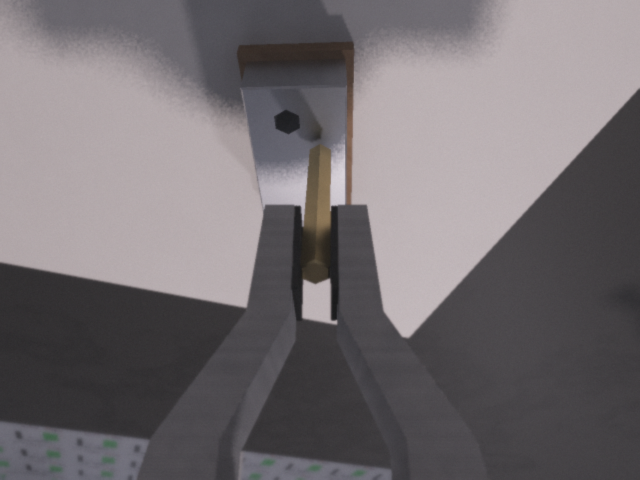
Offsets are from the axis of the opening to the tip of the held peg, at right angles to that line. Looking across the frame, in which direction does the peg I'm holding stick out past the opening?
To the right.

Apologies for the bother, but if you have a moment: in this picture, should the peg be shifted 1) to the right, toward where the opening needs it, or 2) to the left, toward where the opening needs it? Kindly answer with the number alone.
2

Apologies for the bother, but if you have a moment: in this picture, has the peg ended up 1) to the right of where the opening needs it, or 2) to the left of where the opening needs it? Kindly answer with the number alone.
1

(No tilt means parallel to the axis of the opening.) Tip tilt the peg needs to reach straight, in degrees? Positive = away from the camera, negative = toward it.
-8°

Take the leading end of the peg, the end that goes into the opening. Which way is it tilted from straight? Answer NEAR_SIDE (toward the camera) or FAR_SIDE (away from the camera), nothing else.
FAR_SIDE

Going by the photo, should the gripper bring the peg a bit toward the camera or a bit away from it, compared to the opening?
A bit toward the camera, 8.2 mm.

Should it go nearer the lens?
Yes

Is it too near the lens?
No
